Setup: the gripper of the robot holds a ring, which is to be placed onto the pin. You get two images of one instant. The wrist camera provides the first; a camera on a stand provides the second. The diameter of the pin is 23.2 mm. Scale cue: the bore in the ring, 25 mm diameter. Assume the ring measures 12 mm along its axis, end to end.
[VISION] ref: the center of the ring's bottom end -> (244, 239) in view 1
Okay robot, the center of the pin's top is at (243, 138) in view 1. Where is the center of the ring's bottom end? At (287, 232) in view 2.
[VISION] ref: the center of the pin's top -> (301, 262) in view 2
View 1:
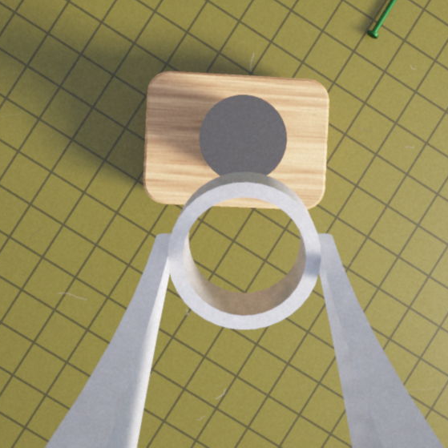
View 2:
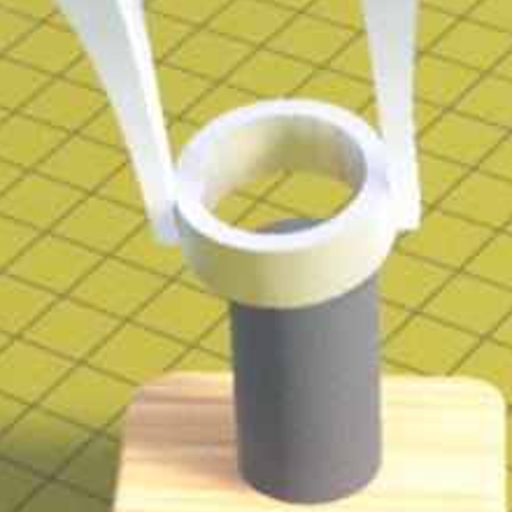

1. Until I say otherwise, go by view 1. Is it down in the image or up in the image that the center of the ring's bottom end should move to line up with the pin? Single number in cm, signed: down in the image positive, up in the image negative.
-2.32

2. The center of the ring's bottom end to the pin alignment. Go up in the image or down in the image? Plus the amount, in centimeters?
2.32 cm up

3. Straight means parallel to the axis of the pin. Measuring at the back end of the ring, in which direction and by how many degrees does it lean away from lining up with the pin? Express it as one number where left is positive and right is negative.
+3°

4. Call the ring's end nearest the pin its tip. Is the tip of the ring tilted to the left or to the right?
The tip is tilted to the right.

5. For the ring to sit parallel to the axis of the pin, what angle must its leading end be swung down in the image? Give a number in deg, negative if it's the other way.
9

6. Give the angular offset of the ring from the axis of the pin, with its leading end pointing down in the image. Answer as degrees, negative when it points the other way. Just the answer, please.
-9

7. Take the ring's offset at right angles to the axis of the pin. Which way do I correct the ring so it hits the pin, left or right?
right

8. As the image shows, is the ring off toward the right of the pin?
No
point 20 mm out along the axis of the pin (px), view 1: (247, 136)
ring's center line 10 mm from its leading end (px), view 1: (244, 254)
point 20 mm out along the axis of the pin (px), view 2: (297, 155)
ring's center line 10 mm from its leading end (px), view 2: (281, 183)
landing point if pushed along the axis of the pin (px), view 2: (293, 355)
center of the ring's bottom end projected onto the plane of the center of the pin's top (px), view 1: (239, 226)
